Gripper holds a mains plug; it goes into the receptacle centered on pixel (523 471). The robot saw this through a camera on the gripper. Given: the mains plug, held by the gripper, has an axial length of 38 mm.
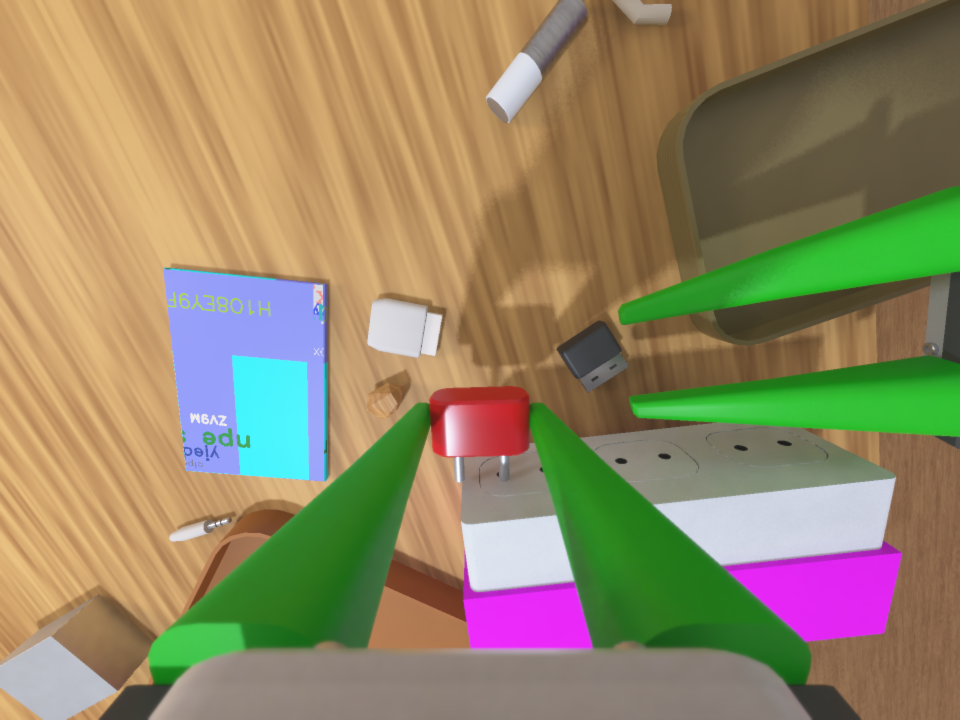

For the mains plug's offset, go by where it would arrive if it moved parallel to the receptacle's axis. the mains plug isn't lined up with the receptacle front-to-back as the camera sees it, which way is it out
forward, toward the camera

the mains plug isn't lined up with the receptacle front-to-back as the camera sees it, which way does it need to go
back, away from the camera

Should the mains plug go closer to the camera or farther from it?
Farther

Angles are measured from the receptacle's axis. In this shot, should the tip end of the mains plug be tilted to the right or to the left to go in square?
It should be tilted to the right.

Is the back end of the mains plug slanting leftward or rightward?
It slants rightward.

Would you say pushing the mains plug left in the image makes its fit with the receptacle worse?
Yes

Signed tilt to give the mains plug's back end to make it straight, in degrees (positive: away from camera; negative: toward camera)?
-2°

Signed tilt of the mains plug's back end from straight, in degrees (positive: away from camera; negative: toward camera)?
+2°
